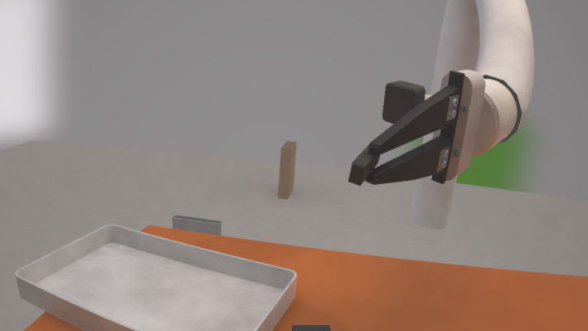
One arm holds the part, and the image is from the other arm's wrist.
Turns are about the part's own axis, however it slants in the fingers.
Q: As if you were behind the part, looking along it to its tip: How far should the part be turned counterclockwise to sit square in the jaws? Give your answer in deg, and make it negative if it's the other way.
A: -6.2

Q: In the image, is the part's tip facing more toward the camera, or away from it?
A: toward

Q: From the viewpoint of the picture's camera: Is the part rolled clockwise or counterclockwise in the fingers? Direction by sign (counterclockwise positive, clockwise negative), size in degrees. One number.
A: -6.2
